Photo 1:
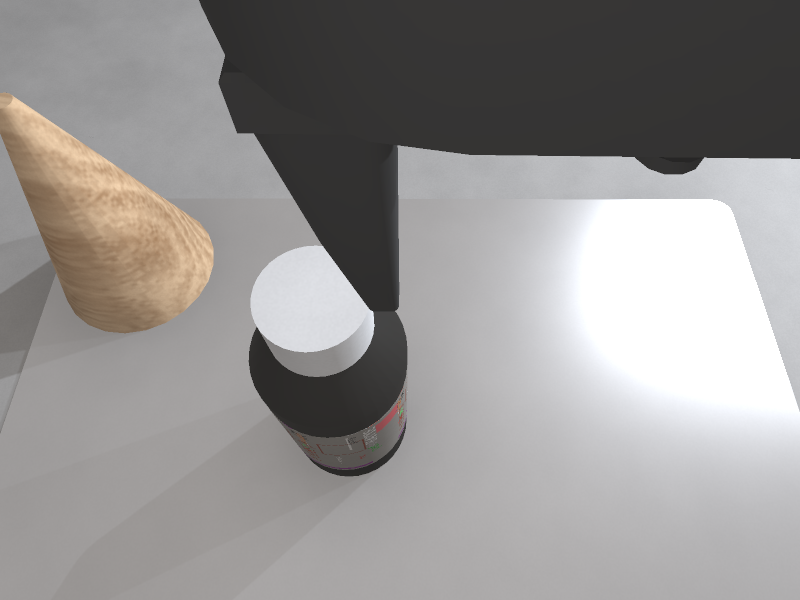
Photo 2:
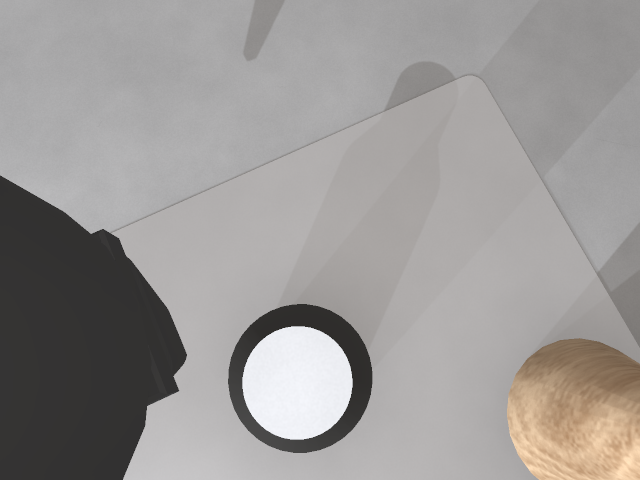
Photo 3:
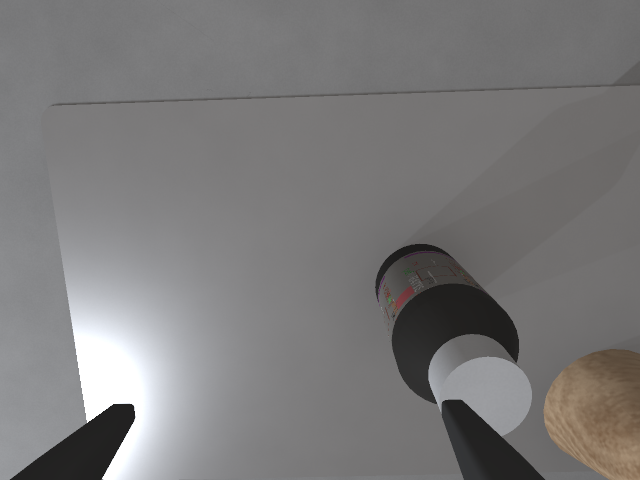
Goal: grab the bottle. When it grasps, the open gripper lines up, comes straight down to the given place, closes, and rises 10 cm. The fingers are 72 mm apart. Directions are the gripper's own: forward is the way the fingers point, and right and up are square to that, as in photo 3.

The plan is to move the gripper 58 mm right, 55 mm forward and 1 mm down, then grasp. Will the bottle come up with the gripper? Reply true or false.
false

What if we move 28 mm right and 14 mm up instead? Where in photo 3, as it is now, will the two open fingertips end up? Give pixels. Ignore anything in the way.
(248, 354) and (566, 350)

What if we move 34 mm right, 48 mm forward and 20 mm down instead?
(293, 382) and (506, 380)

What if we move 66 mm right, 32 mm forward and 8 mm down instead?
(394, 372) and (636, 369)

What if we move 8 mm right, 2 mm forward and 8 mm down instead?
(173, 436) and (472, 433)

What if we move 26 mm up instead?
(122, 308) and (445, 303)

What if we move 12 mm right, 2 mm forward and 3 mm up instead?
(185, 397) and (490, 394)

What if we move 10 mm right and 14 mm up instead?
(172, 357) and (488, 353)
